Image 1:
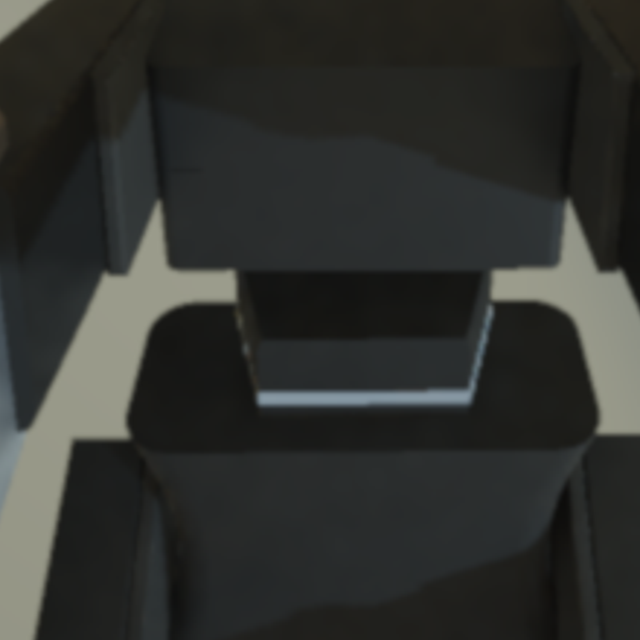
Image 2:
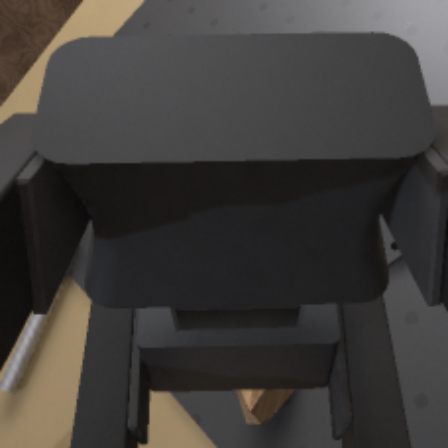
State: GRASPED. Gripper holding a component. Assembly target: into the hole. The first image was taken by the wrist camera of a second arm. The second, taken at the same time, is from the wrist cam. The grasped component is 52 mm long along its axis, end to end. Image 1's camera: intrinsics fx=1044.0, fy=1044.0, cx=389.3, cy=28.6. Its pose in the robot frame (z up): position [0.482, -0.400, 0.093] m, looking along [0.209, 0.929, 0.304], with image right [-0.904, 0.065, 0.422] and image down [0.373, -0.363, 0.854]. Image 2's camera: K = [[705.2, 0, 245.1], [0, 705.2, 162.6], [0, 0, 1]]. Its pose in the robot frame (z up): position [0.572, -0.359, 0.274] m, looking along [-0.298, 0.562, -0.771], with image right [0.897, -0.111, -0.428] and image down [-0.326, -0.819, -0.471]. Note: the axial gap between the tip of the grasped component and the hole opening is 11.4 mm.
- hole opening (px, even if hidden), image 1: [364, 202]
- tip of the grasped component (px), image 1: [364, 295]
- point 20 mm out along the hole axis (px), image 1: [364, 337]
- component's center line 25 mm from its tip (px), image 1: [364, 450]
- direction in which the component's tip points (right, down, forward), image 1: [0.01, -0.90, -0.44]
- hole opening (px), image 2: [237, 292]
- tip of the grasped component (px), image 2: [237, 276]
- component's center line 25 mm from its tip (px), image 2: [235, 202]
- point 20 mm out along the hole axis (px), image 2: [236, 242]
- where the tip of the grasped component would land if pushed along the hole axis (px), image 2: [237, 303]
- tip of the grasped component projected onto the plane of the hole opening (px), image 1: [364, 215]
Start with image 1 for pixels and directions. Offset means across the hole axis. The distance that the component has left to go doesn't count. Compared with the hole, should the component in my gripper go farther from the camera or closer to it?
It should go farther from the camera.
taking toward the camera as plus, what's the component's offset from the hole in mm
+2 mm
